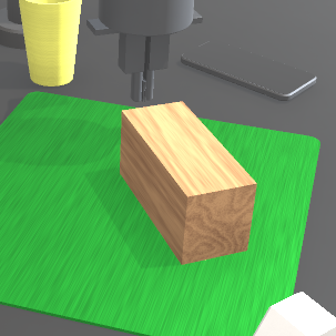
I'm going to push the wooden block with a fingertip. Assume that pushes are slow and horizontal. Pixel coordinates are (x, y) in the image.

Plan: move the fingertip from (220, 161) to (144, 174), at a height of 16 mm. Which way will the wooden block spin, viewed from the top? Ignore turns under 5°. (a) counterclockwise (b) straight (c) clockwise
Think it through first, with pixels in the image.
In the image, it goes mostly left.
The center of mass is at (182, 177). Projected to the push's height, it's at (180, 194).
The push's line passes above the center of mass.
Pushing left, above the center of mass, turns it counterclockwise.
Answer: a
